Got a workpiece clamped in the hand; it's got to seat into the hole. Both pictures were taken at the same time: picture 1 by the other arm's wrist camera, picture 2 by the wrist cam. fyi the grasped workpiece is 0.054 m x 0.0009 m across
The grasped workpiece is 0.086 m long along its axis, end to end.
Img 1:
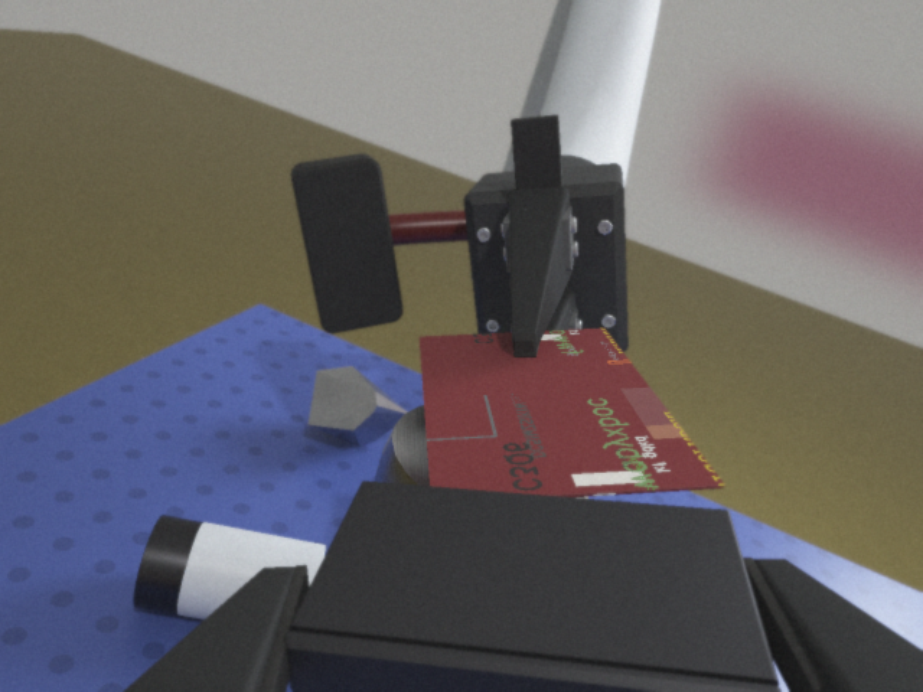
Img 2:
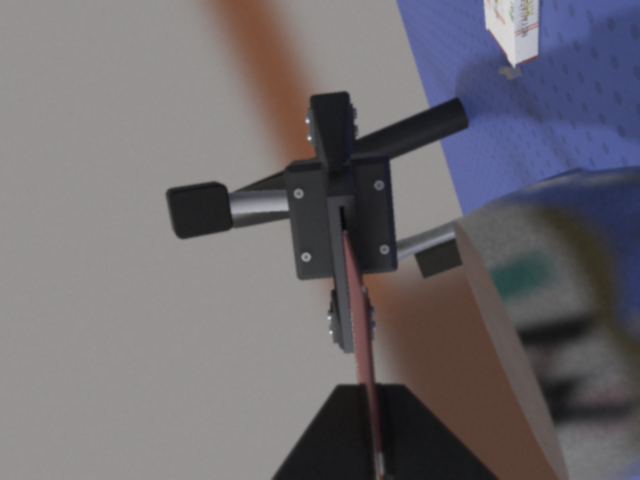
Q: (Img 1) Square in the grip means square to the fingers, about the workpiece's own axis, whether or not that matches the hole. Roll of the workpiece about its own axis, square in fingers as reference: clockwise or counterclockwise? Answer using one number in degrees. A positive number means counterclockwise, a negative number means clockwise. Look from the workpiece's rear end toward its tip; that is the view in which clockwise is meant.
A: 5
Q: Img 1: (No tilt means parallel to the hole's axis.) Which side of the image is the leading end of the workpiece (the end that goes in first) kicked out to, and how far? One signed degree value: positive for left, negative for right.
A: -13°
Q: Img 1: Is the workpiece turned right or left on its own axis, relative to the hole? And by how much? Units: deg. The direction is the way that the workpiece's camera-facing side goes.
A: 1 degree left
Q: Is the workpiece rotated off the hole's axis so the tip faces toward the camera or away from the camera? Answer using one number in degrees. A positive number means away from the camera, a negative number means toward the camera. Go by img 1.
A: -2
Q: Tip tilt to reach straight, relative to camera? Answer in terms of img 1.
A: 2° away from the camera.
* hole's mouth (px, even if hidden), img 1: (538, 517)
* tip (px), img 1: (580, 495)
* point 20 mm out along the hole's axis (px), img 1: (544, 456)
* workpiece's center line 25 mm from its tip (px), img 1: (553, 431)
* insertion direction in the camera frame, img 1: [-0.16, 0.39, -0.91]
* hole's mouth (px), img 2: (349, 279)
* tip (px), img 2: (351, 307)
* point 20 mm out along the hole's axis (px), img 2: (351, 307)
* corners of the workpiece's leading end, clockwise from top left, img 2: (343, 234), (345, 234), (359, 376), (356, 376)
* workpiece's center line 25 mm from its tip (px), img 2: (356, 330)
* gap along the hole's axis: 7.3 mm
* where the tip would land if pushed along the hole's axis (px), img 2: (350, 296)
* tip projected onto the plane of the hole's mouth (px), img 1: (579, 520)
